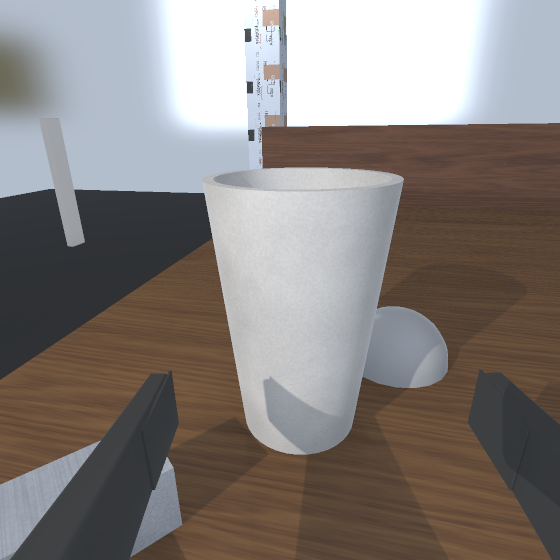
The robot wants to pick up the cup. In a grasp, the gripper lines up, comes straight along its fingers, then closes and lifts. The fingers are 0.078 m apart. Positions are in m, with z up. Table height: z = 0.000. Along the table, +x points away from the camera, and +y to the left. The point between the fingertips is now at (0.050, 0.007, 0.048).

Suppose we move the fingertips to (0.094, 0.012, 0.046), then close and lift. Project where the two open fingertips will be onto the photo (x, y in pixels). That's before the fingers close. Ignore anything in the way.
(190, 324) and (399, 323)

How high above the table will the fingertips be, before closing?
0.046 m

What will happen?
It's held firmly, and lifts cleanly.

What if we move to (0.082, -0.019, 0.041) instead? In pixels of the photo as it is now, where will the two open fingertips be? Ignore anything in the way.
(273, 353) and (498, 352)

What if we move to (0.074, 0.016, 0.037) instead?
(170, 377) and (404, 376)

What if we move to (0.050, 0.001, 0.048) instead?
(197, 397) and (495, 396)

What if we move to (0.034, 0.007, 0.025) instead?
(170, 514) and (485, 515)

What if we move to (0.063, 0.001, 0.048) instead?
(205, 368) and (469, 367)

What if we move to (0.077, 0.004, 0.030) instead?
(208, 389) and (433, 388)
